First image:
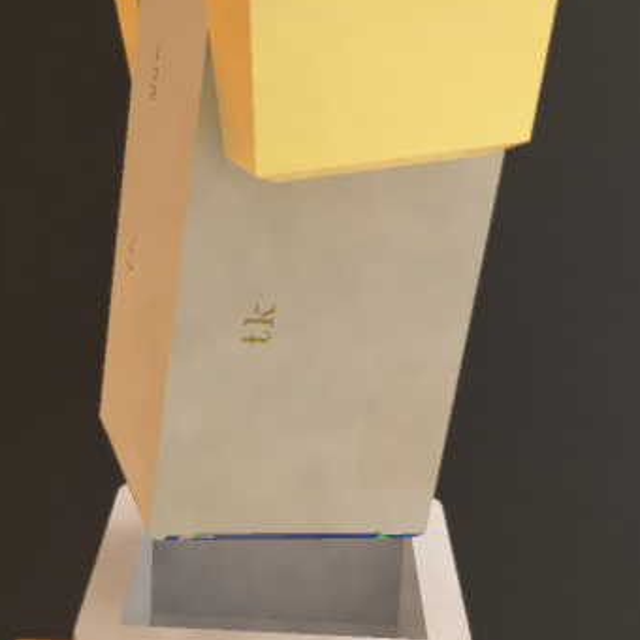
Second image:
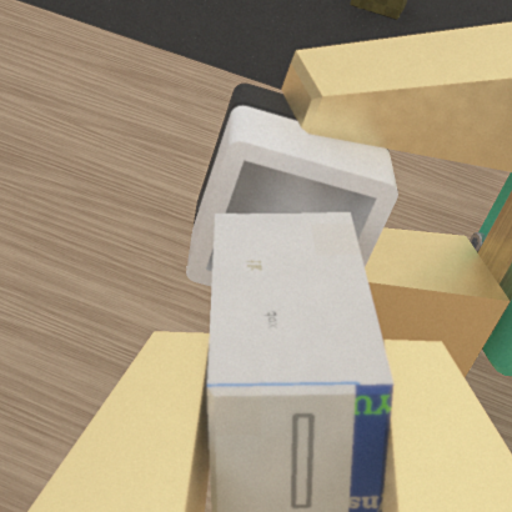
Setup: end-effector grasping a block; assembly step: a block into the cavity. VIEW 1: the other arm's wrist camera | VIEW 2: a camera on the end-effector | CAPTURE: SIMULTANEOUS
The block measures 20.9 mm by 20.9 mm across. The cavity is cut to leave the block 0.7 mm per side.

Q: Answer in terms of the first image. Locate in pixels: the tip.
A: (252, 479)
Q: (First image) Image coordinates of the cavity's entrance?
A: (276, 561)
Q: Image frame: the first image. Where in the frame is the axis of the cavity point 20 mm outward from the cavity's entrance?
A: (287, 321)
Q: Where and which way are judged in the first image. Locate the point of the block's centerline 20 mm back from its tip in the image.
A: (288, 232)
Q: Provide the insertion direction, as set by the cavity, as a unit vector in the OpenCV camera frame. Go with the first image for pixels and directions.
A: [-0.03, 0.93, 0.37]
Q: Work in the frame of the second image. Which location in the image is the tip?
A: (281, 268)
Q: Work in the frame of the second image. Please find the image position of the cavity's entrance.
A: (288, 235)
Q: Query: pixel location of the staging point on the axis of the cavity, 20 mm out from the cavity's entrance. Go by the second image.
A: (289, 310)
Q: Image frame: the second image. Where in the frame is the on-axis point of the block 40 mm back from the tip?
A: (297, 438)
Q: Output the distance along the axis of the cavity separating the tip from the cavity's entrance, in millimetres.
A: 7 mm
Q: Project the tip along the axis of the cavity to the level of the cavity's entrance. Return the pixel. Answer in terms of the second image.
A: (281, 244)
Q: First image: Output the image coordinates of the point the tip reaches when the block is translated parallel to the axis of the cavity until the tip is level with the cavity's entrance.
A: (249, 557)
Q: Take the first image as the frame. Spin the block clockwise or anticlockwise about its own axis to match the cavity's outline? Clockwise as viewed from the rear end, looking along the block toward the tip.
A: clockwise
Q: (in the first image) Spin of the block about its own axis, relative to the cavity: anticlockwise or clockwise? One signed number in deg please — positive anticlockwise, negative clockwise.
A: 18
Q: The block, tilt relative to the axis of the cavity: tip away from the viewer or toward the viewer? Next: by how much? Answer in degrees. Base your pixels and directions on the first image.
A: away, 1 degree
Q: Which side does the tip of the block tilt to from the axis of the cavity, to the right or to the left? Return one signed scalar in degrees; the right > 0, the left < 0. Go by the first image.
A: -6
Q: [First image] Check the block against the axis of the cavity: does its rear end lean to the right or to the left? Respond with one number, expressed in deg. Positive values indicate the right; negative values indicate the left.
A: 6
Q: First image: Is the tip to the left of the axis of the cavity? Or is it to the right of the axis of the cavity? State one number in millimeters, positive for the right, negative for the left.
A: -2
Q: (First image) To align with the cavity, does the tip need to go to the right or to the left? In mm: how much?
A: right, 2 mm
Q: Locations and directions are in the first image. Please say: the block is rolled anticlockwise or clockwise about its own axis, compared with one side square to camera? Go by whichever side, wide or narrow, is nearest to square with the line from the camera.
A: anticlockwise
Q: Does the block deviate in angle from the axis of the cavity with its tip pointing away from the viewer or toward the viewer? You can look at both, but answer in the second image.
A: away
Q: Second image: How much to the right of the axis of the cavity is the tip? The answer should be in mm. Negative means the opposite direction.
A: -1
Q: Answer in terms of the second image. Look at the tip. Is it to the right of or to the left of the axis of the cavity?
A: left
